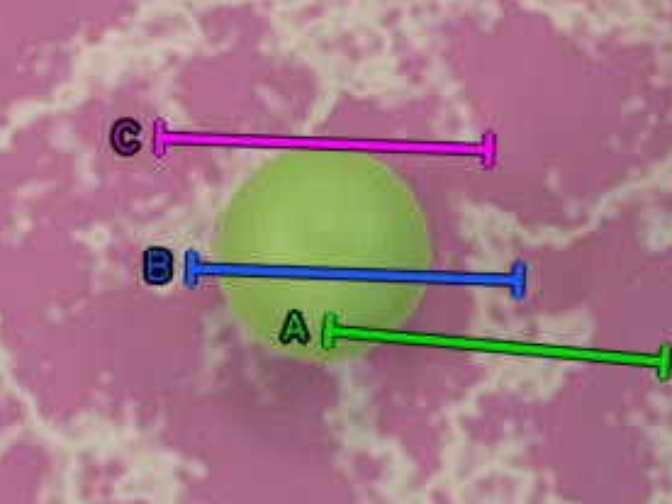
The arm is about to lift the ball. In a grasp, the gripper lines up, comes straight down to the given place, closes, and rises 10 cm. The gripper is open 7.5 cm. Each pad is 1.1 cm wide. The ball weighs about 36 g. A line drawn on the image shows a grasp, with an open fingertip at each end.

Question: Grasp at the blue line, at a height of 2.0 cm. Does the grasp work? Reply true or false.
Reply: true
